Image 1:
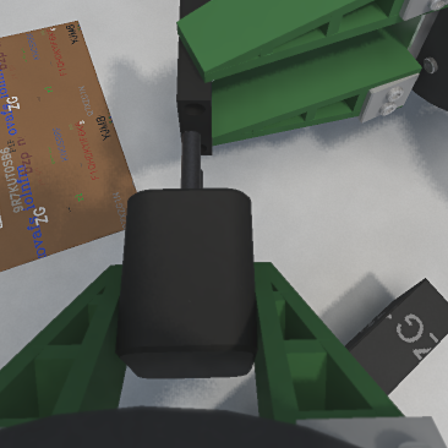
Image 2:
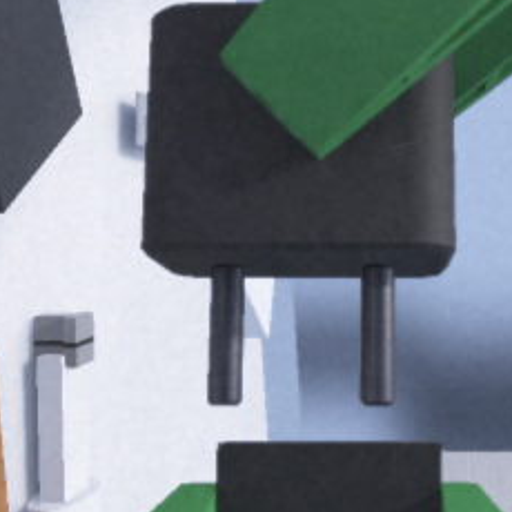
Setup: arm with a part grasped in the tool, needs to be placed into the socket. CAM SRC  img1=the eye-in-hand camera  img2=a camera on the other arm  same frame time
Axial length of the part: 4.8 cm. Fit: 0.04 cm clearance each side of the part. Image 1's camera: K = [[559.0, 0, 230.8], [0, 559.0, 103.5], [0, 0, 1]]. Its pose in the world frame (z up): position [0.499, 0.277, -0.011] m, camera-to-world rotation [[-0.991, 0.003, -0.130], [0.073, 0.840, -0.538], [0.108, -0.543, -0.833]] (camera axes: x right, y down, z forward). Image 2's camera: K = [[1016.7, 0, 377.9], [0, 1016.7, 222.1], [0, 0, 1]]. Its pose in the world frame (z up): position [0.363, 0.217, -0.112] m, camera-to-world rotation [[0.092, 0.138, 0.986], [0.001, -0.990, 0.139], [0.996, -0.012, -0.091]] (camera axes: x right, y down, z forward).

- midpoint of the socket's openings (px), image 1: [195, 130]
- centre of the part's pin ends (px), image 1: [193, 153]
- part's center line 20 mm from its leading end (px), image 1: [192, 231]
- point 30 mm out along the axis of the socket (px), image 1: [194, 250]
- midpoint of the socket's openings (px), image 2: [330, 441]
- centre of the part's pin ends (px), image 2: [300, 405]
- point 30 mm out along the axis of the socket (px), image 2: [332, 202]
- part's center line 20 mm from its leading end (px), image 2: [303, 246]
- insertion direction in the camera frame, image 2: [0.00, 0.98, -0.19]
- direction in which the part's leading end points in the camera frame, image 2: [0.00, 0.98, -0.19]
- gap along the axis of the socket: 4 mm
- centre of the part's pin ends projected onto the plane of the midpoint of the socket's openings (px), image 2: [300, 441]
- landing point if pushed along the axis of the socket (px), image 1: [193, 137]

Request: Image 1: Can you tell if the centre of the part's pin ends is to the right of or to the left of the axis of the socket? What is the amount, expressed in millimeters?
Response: 1 mm left

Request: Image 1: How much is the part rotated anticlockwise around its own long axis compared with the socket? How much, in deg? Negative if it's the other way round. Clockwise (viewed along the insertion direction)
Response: 0

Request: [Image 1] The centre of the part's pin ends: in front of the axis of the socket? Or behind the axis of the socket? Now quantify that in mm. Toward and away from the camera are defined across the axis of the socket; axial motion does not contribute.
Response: 4 mm behind

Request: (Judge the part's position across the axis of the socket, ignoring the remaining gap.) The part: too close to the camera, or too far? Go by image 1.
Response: Too far
